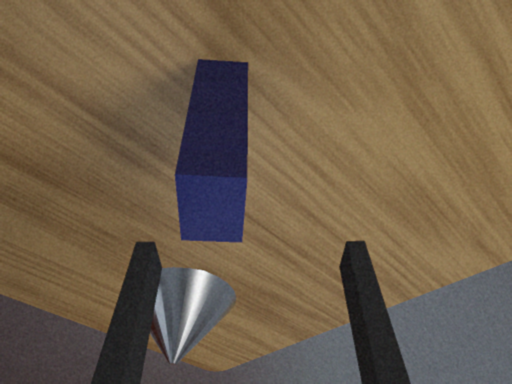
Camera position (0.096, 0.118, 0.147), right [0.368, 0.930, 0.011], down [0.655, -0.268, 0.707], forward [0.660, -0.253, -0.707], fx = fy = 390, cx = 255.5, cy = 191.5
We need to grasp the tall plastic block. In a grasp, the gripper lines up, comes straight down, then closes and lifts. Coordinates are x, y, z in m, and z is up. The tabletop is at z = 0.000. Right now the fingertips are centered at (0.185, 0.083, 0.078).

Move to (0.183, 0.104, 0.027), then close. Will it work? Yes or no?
No
